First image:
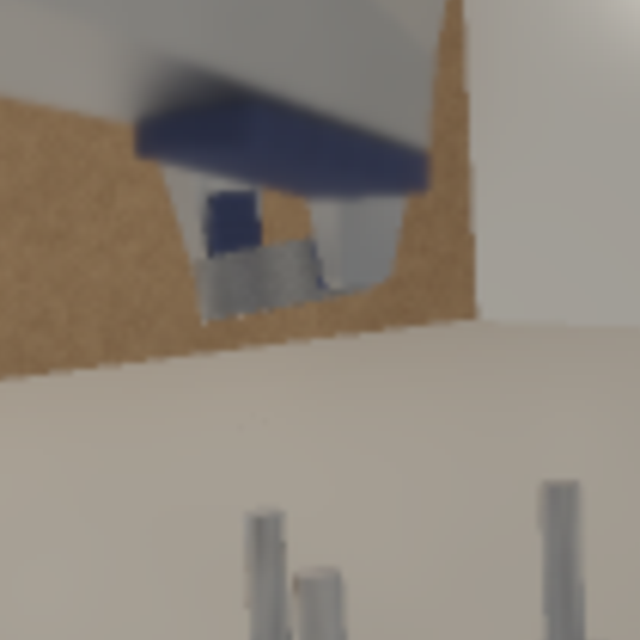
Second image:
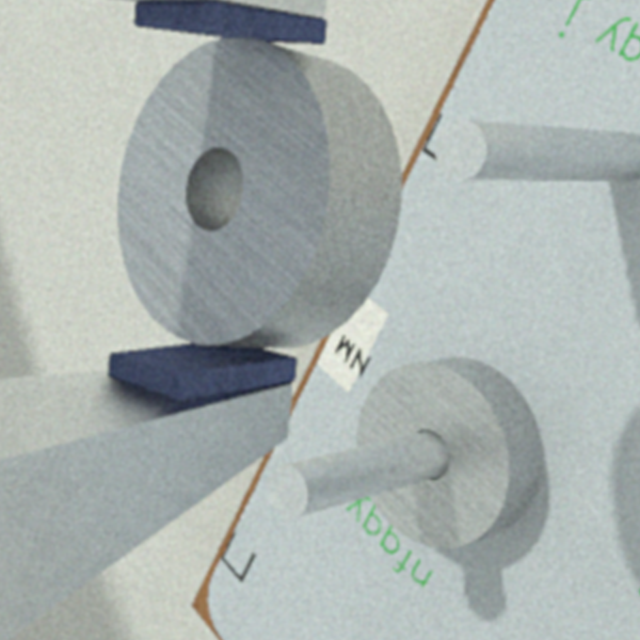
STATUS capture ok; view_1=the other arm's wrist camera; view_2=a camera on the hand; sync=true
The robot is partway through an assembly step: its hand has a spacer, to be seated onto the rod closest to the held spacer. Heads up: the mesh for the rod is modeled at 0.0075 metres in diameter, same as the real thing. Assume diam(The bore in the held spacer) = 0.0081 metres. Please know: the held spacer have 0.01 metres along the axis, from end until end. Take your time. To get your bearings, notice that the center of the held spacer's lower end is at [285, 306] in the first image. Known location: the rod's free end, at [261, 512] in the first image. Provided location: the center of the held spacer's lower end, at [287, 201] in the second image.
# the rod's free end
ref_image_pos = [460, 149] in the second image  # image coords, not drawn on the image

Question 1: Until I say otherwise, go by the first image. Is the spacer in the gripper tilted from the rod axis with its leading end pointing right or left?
Right
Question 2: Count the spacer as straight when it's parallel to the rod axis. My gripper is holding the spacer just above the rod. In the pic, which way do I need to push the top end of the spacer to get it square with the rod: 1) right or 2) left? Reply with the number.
1
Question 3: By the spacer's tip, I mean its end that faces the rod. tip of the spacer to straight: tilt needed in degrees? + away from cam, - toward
+4°
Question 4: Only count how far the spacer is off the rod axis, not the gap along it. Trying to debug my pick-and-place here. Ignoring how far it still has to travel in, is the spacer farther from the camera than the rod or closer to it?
Closer
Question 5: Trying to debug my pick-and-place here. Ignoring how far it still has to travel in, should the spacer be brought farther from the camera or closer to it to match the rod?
Farther
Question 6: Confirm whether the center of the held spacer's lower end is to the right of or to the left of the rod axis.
Right
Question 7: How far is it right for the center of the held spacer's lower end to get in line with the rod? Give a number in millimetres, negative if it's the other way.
-6.6
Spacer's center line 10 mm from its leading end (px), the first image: [275, 248]
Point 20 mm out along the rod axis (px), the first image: [253, 400]
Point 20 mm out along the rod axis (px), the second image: [359, 145]
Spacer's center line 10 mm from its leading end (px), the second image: [215, 189]
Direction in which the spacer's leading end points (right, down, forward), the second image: [0.73, 0.12, 0.67]
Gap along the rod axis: 35.9 mm
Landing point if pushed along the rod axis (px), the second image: [484, 200]
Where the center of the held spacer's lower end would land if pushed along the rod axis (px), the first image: [299, 512]
